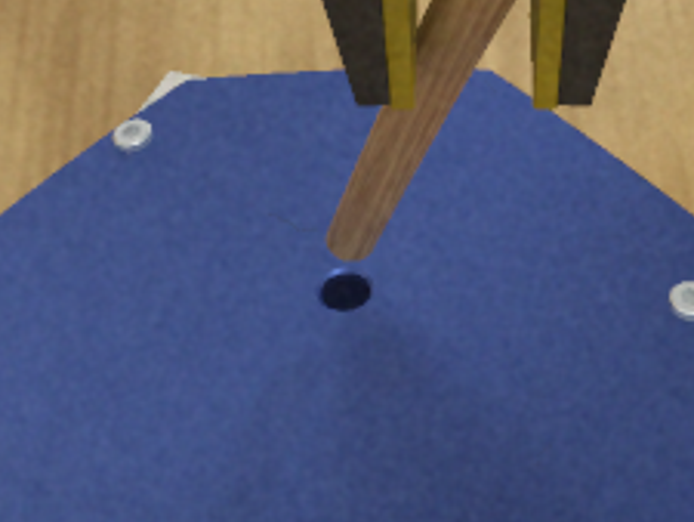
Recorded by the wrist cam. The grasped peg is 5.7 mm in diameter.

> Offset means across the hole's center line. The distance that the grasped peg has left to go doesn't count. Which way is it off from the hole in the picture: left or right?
Right

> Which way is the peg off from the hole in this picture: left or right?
right

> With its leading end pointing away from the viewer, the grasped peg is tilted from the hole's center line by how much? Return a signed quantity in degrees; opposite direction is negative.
18

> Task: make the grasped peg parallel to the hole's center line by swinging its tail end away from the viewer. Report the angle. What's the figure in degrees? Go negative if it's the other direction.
18

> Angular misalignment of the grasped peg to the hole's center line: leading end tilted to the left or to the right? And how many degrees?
12° left

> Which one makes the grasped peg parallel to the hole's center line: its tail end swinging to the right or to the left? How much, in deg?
12° left

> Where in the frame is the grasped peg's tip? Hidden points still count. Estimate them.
(349, 241)

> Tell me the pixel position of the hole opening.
(344, 289)

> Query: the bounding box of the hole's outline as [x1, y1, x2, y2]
[320, 270, 369, 308]

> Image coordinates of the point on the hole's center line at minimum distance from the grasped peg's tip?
(336, 240)

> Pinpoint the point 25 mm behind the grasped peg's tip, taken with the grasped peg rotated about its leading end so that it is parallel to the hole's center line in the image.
(328, 97)

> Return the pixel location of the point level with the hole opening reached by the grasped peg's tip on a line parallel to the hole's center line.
(357, 290)
